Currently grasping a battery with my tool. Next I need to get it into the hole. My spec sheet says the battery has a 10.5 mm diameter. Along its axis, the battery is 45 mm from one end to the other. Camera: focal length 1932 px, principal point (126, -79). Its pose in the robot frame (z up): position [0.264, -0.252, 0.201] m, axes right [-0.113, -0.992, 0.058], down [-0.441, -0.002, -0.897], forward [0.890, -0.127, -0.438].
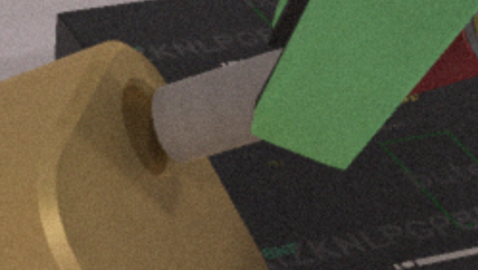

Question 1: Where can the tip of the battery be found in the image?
(170, 125)

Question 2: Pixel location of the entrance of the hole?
(149, 128)

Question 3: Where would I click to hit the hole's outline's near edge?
(130, 134)

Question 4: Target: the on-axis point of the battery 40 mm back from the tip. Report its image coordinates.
(448, 39)

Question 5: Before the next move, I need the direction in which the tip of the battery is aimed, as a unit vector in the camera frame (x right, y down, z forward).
[-0.84, 0.31, 0.44]

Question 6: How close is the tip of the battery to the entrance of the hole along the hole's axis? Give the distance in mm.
2.8 mm

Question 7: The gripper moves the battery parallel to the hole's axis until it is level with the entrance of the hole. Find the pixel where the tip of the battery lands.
(152, 131)

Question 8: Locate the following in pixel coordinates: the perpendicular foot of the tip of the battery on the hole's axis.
(167, 121)

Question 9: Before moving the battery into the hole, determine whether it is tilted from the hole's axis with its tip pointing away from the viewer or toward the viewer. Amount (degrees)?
away, 2.1°

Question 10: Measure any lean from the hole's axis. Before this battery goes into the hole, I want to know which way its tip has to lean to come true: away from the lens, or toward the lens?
Toward the lens

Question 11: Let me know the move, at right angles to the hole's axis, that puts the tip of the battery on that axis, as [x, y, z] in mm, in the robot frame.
[0.0, 0.4, 0.6]

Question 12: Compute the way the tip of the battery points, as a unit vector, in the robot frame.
[0.35, 0.78, -0.52]

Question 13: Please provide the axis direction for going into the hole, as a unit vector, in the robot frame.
[0.31, 0.79, -0.53]

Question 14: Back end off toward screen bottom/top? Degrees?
Toward screen bottom, 1.6°
